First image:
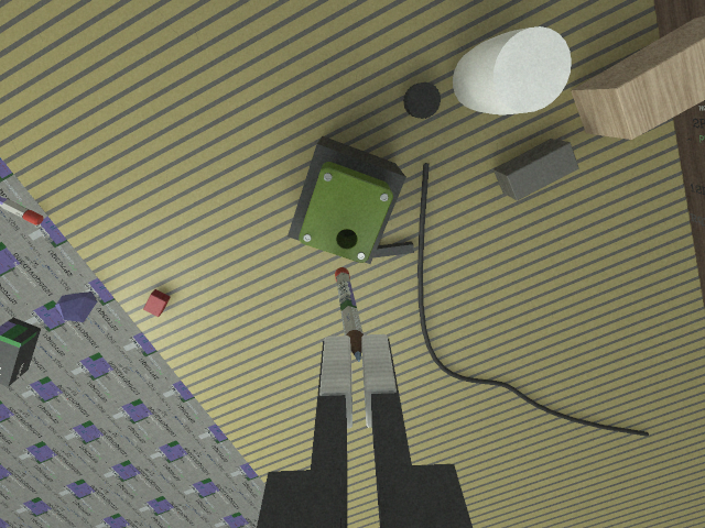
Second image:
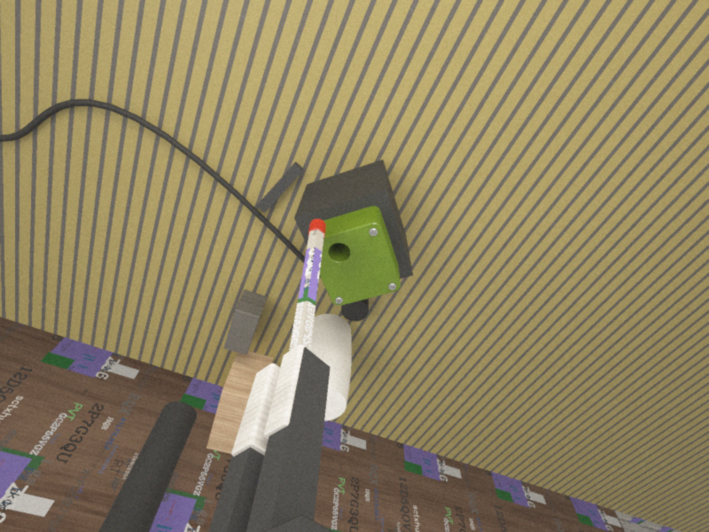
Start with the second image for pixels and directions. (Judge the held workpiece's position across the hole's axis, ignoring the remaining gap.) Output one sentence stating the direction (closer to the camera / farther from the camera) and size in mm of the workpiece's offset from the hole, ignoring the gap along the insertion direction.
The workpiece is 17.8 mm closer to the camera.
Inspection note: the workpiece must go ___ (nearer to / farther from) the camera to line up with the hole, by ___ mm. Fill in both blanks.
Farther from, 17.8 mm
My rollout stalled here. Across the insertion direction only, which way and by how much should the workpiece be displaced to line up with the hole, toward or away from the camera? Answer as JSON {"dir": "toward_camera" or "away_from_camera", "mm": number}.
{"dir": "away_from_camera", "mm": 17.8}
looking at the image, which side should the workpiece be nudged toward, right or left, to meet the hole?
right
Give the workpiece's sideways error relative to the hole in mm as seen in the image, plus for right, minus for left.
-15.5 mm
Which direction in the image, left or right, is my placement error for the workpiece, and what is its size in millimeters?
Left, 15.5 mm
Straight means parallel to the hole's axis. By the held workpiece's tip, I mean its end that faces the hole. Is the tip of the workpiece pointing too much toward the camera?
Yes
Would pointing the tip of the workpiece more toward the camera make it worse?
Yes
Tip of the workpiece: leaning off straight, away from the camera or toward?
Toward
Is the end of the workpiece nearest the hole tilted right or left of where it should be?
left
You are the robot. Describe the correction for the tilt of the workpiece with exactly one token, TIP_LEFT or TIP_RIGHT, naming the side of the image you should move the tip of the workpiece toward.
TIP_RIGHT
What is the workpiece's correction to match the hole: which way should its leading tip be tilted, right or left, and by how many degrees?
Right, 2 degrees
